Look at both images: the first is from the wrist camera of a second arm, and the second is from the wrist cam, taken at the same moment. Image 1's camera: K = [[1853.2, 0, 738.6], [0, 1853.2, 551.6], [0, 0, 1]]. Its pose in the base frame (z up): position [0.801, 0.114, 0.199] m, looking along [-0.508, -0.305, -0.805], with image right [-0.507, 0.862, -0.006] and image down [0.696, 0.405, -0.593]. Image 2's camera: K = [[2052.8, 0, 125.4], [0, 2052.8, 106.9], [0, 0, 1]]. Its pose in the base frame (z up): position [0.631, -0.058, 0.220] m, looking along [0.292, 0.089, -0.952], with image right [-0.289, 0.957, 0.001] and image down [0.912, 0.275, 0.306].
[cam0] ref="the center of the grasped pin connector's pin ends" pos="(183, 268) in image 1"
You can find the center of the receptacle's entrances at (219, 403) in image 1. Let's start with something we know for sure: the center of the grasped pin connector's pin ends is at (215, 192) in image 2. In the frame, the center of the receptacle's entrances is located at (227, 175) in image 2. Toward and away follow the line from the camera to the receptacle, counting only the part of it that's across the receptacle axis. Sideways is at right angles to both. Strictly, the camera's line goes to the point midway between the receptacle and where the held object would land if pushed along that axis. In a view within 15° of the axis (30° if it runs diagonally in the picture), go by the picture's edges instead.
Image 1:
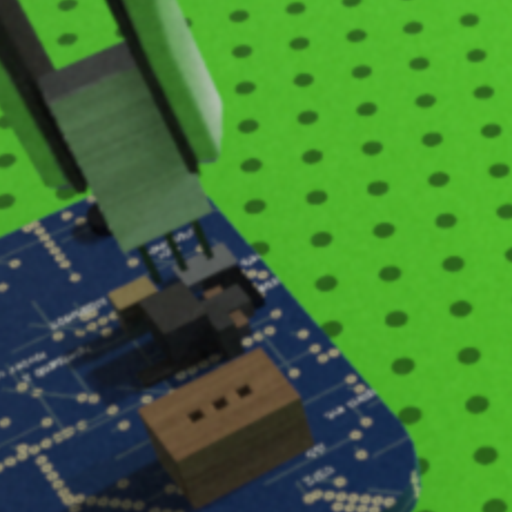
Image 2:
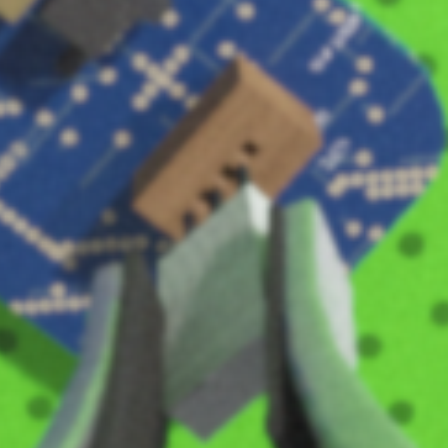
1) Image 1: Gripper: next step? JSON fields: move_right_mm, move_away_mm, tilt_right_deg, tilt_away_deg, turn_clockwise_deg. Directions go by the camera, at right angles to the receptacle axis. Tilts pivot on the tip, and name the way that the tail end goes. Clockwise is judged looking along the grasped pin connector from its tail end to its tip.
{"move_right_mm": -1.4, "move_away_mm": -5.4, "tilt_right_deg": 4, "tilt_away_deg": 6, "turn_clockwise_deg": -5}

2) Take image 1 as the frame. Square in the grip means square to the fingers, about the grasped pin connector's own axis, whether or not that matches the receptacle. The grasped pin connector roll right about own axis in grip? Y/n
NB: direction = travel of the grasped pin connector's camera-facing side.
Yes

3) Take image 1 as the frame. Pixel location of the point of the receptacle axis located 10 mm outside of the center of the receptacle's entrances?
(200, 351)

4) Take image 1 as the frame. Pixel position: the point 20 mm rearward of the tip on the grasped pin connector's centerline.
(133, 160)

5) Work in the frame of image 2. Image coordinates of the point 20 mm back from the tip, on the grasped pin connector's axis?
(226, 296)

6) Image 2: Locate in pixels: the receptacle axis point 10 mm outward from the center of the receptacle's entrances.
(232, 208)

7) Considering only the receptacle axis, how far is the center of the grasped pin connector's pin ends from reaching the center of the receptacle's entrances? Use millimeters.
19.2 mm

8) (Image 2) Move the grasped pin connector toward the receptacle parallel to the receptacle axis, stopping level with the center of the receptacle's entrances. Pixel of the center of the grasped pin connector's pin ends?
(207, 129)

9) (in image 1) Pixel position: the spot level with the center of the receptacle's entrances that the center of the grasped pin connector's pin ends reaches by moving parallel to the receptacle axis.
(219, 371)

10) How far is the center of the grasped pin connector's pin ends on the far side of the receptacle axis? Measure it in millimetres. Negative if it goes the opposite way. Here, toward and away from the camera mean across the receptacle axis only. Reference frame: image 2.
-5.4
